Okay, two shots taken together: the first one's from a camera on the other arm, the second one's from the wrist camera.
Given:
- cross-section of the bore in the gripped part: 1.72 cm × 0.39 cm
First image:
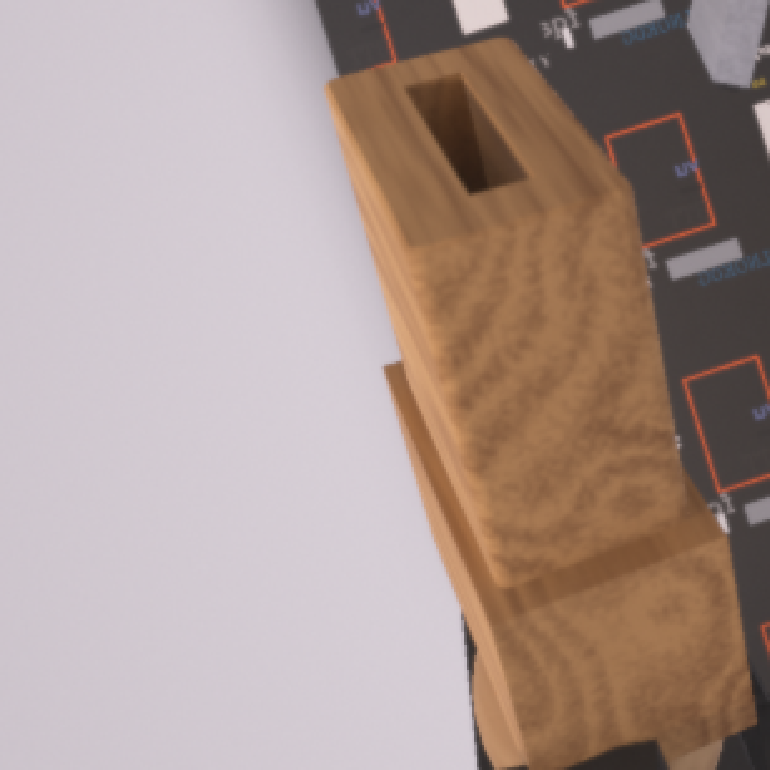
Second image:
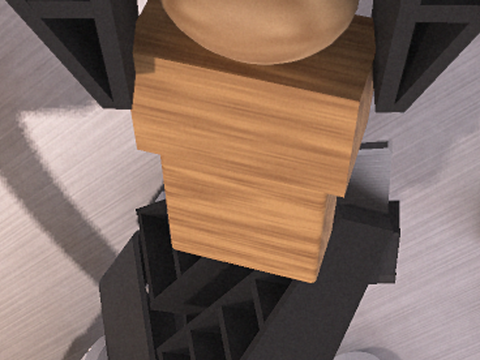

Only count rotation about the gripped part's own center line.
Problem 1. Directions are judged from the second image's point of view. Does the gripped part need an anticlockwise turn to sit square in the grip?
Yes
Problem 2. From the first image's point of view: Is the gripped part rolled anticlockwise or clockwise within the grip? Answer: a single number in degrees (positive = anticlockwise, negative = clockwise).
16
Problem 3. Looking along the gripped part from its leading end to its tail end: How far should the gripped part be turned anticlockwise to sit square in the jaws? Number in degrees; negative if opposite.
-16
